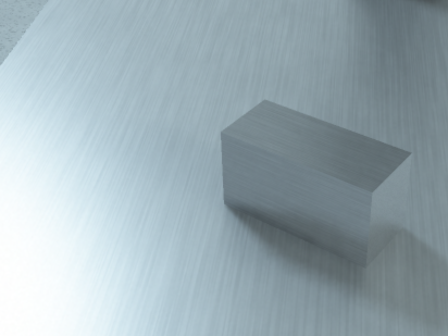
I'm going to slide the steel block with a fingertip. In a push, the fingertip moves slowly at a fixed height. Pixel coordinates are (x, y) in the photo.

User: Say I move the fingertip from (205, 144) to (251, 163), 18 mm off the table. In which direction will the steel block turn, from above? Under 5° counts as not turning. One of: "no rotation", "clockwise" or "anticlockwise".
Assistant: no rotation

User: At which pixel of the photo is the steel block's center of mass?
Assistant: (312, 179)
